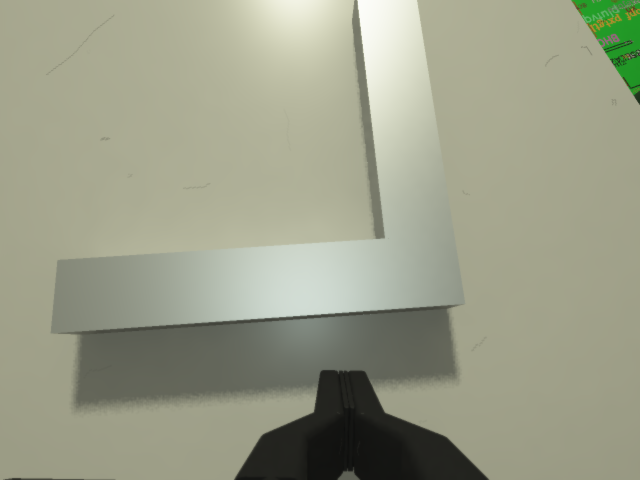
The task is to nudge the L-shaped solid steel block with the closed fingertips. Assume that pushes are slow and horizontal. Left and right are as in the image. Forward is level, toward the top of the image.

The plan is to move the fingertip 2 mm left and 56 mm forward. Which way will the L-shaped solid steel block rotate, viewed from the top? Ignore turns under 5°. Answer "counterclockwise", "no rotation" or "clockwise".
no rotation

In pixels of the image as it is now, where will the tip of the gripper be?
(335, 238)

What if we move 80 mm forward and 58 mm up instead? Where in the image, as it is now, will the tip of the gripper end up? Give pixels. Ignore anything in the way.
(353, 86)
